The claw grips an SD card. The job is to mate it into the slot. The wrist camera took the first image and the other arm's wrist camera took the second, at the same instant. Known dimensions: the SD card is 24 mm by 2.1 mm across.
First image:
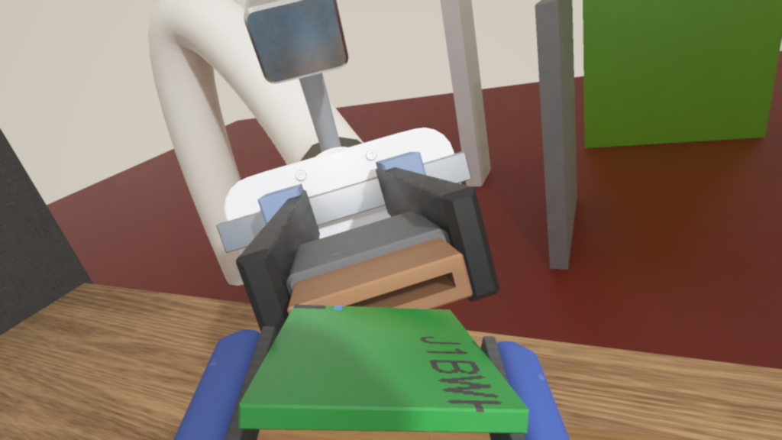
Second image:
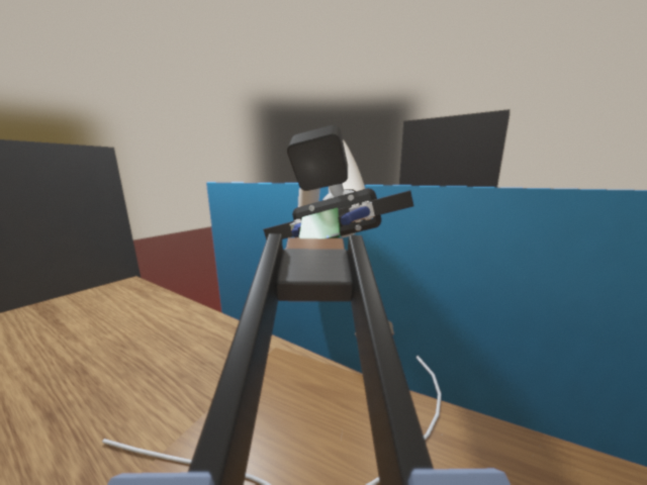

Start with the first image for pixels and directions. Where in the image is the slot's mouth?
(382, 302)

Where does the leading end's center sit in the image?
(373, 313)

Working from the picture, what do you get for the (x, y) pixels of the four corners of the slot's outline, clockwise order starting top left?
(306, 318), (452, 271), (456, 287), (311, 333)

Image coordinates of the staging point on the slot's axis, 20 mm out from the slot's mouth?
(402, 360)

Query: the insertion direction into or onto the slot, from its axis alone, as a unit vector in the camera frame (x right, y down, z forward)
[-0.13, -0.15, 0.98]

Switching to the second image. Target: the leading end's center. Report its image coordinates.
(318, 241)

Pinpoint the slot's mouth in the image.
(315, 244)

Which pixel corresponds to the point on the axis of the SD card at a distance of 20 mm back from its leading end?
(319, 223)

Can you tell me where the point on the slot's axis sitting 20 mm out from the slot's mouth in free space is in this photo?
(315, 228)

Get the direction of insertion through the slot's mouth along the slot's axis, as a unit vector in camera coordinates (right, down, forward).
[0.02, 0.51, -0.86]

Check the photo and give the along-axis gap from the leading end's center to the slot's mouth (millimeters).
3.0 mm

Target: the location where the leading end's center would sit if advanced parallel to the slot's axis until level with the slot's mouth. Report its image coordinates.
(319, 244)

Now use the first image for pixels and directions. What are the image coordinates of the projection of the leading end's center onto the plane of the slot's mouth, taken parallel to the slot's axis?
(371, 306)

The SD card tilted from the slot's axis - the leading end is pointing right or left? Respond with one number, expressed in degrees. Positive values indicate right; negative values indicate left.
2

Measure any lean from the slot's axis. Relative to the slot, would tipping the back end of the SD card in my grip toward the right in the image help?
Yes

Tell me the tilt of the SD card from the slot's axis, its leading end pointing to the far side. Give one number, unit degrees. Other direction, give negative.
6

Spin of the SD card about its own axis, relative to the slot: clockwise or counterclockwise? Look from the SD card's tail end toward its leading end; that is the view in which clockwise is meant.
clockwise

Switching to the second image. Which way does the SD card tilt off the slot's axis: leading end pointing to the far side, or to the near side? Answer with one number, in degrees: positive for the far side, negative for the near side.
6

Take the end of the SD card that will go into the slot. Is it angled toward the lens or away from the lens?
Away from the lens
